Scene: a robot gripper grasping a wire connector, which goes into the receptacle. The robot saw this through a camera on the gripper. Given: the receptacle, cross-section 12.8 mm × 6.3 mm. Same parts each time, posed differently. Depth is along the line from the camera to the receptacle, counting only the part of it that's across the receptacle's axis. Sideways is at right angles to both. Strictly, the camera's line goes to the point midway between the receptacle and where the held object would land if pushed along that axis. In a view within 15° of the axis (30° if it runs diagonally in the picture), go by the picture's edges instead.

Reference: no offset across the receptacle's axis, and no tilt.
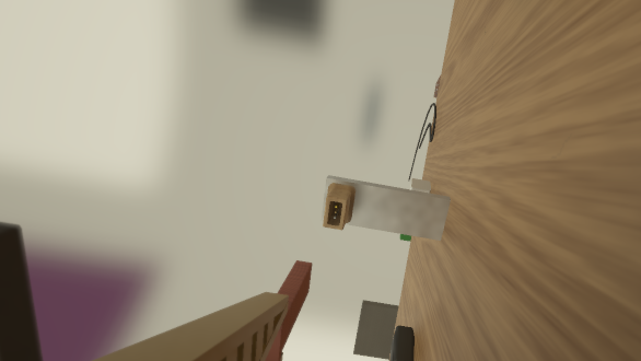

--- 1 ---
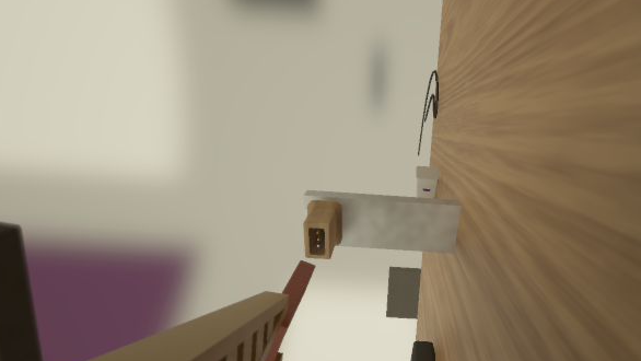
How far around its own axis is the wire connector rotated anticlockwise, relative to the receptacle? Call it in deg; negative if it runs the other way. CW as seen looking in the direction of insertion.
-20

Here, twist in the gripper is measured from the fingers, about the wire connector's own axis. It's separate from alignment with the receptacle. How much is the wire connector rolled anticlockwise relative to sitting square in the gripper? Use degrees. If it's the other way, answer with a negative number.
-13

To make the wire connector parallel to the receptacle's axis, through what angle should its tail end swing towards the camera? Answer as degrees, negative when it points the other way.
-6

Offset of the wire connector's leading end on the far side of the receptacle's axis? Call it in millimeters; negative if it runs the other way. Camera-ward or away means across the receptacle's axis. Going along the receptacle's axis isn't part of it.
0
